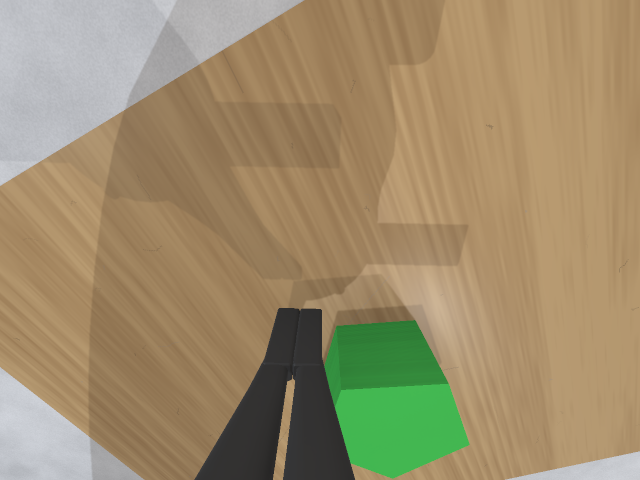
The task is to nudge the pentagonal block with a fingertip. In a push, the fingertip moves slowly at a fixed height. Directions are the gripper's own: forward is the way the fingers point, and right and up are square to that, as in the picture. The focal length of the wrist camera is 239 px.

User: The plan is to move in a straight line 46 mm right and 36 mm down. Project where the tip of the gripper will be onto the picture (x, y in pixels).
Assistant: (397, 378)

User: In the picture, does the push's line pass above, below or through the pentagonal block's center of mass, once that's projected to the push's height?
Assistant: Above it

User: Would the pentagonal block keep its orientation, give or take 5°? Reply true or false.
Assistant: false

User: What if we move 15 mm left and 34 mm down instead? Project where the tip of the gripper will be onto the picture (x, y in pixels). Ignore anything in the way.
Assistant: (269, 371)

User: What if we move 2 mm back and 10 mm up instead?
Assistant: (299, 297)

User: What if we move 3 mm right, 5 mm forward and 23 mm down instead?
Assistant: (307, 348)
